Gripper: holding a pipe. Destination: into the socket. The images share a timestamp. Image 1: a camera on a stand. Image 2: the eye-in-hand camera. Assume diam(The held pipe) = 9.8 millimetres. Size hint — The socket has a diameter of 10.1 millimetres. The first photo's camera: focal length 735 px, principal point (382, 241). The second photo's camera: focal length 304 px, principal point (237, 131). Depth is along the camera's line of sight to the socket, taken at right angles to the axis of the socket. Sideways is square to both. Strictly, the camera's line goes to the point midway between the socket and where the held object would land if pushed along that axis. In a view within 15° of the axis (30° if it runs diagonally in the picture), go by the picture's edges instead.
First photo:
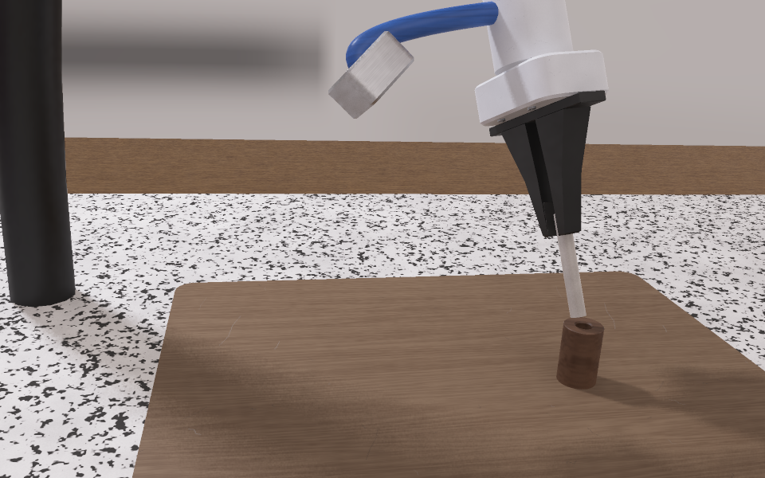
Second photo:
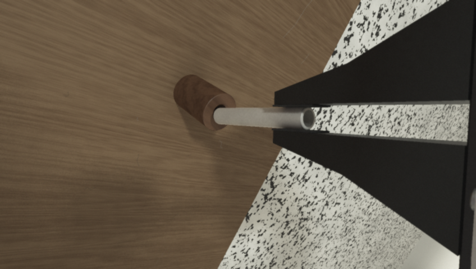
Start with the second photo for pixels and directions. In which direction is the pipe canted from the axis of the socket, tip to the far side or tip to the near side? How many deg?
Far side, 13°
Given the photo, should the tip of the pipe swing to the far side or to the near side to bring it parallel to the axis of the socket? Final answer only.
Near side
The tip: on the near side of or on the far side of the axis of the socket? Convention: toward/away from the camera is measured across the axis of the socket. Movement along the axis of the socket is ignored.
Near side
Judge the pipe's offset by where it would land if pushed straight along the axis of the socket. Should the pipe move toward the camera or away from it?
away
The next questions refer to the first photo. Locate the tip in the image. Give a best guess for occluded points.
(578, 316)
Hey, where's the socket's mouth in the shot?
(583, 325)
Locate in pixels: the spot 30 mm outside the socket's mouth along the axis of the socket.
(590, 281)
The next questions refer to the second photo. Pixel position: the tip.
(220, 116)
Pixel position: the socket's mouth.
(220, 112)
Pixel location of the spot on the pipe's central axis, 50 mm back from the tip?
(281, 117)
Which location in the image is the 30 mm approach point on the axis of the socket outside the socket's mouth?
(250, 133)
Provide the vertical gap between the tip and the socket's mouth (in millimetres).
6.6 mm
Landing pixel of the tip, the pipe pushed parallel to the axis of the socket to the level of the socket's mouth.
(214, 111)
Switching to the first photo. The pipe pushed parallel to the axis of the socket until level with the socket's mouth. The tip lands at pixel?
(577, 325)
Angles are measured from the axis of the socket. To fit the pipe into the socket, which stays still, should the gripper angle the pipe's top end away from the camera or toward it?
Angle the top end 15 degrees toward the camera.
